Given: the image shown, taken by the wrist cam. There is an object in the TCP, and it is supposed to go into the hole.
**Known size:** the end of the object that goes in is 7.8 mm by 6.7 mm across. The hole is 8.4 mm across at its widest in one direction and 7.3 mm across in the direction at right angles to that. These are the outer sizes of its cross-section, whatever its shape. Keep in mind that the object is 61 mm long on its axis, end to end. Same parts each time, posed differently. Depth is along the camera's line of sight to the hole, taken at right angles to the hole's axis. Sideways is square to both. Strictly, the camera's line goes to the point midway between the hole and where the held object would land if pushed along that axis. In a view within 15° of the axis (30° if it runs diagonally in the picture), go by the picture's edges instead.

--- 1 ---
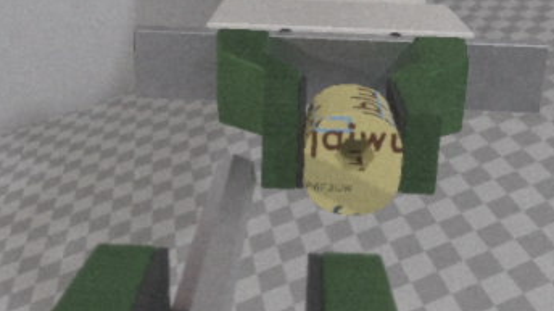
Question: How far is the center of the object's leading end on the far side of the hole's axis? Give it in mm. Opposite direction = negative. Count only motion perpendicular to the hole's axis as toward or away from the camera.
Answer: -1.9
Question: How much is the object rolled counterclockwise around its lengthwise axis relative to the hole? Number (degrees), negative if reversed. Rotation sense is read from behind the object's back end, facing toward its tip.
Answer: -22
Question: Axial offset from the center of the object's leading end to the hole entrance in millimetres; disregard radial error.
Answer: 11.4 mm

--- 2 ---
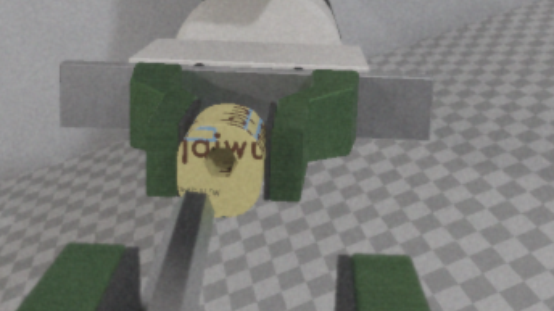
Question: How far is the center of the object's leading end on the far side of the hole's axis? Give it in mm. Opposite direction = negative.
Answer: -2.0
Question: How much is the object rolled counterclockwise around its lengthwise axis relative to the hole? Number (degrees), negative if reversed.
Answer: -7
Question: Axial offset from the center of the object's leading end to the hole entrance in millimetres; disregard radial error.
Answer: 27.6 mm

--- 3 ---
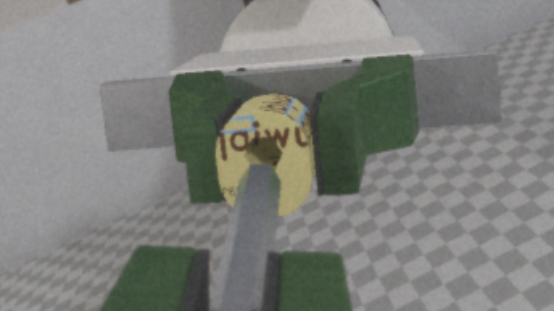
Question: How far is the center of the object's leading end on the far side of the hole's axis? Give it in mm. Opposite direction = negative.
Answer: -1.0
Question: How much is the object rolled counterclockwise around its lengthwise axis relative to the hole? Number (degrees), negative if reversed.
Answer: -8
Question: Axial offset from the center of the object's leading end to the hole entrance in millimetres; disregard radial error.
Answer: 14.5 mm

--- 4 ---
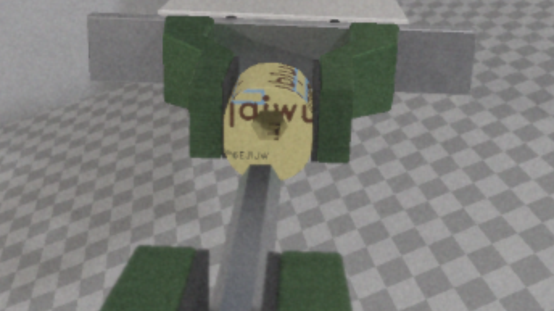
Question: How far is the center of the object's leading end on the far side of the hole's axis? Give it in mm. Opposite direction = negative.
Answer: 0.0
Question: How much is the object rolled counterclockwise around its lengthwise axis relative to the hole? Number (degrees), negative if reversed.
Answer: 0
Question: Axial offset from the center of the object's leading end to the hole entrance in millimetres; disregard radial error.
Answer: 23.0 mm
